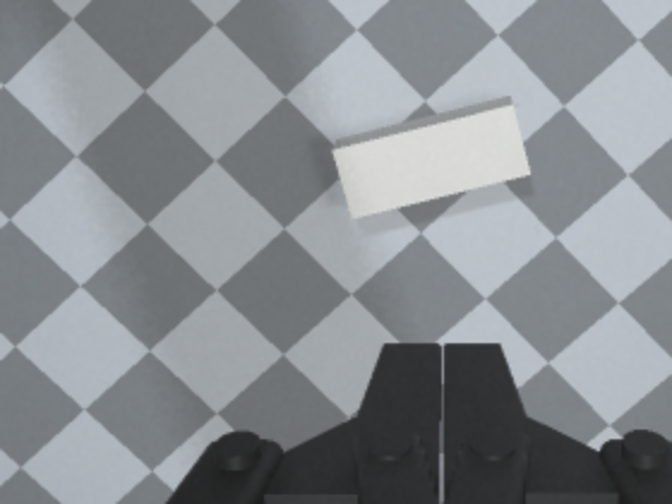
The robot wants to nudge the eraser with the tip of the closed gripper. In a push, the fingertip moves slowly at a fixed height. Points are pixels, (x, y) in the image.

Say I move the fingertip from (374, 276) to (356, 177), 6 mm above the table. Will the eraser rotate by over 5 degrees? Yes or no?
Yes
